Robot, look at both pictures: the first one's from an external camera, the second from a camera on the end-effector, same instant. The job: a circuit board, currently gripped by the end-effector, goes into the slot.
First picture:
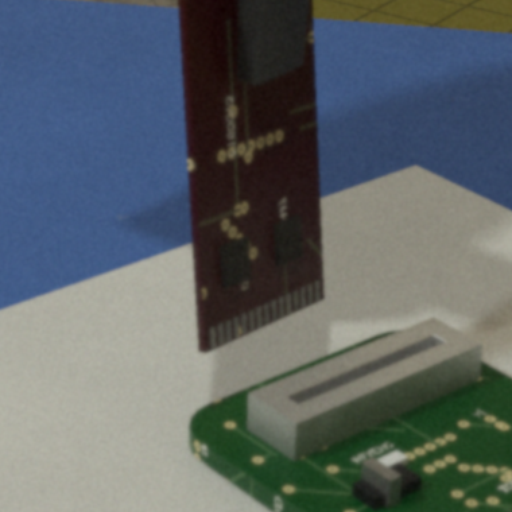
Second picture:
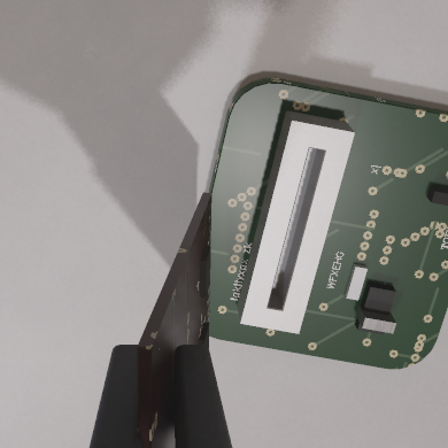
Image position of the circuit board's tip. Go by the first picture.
(263, 325)
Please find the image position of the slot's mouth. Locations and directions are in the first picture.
(368, 367)
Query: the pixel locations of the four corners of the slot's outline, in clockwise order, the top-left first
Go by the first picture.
(286, 395), (433, 334), (445, 341), (298, 403)
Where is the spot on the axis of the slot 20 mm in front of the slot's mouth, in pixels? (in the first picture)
(374, 261)
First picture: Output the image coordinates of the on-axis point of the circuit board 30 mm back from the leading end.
(255, 153)
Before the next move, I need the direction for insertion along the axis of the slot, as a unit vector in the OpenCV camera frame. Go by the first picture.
[-0.01, 0.89, 0.45]
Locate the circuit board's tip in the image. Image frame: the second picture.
(205, 275)
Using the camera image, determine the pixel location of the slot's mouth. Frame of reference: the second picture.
(295, 231)
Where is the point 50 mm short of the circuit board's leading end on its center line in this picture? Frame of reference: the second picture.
(162, 418)
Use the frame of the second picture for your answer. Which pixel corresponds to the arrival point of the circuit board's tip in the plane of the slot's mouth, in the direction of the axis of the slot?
(204, 264)
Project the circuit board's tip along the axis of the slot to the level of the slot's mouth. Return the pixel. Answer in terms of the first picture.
(262, 349)
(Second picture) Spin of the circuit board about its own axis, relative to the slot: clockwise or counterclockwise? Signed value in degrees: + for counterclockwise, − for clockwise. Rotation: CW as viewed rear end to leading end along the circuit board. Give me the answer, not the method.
11
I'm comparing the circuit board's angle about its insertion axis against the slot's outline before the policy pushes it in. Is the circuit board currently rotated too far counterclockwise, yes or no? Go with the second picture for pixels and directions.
Yes.
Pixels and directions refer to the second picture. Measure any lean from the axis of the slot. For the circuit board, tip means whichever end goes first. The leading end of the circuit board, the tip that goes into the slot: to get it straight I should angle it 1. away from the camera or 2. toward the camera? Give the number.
2
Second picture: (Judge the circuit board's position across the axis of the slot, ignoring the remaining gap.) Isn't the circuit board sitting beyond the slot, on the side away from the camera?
Yes
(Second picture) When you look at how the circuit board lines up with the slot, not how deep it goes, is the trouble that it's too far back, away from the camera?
Yes
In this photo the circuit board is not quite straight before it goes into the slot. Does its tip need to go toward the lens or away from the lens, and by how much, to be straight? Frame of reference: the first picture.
Away from the lens, 10°
